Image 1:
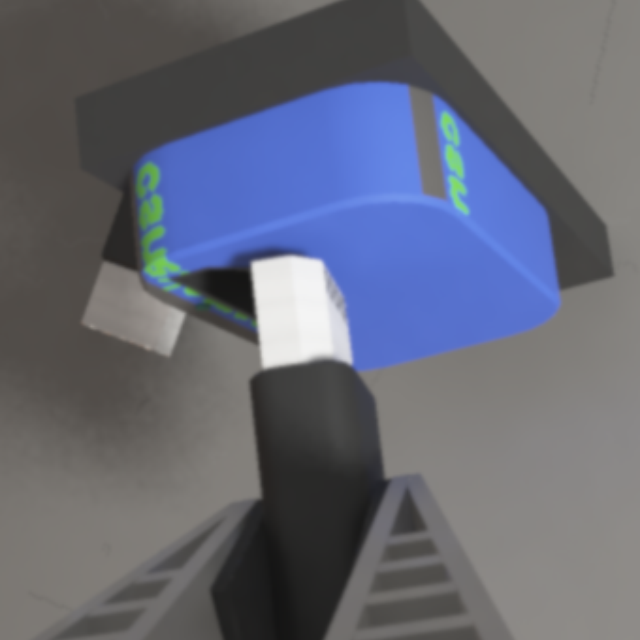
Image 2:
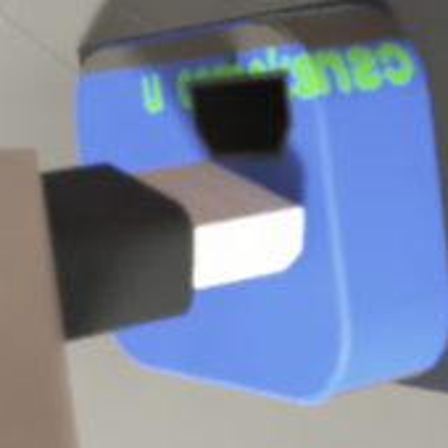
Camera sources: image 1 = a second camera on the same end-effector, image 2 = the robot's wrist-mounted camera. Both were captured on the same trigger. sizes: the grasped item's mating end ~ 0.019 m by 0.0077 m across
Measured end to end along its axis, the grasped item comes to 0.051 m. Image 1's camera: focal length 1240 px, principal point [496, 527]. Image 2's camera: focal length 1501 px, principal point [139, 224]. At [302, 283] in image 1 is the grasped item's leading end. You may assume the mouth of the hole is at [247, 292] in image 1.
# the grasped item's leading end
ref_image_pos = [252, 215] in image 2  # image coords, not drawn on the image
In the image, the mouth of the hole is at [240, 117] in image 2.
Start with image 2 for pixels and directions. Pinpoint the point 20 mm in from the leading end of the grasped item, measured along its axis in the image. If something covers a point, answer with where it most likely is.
[89, 246]
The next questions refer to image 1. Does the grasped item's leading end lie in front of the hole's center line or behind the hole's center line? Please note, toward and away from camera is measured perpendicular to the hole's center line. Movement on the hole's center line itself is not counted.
In front
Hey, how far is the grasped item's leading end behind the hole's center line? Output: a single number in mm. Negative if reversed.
-9.1
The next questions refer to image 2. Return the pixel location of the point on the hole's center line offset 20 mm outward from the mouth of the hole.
[81, 142]
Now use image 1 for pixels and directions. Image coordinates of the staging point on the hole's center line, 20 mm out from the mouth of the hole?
[263, 440]
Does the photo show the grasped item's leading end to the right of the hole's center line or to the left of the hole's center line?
Right
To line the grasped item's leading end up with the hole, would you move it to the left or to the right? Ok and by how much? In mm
Left, 7.1 mm
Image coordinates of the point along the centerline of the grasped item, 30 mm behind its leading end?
[330, 520]
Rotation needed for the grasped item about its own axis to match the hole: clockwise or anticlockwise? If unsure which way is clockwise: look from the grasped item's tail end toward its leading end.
Anticlockwise
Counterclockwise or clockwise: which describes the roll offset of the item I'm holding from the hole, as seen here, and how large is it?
Clockwise, 17°.
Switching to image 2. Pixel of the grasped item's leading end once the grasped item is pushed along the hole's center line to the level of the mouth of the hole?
[274, 211]
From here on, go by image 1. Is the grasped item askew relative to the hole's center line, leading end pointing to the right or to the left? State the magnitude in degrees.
0°
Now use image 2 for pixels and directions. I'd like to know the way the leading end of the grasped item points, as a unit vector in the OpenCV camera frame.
[0.87, -0.16, 0.46]
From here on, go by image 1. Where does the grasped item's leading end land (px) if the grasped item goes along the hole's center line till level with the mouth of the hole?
[300, 261]
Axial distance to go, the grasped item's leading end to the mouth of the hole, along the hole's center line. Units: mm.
3.0 mm
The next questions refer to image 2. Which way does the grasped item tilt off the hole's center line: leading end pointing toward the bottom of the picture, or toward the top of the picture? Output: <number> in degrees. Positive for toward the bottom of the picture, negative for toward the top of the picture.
0
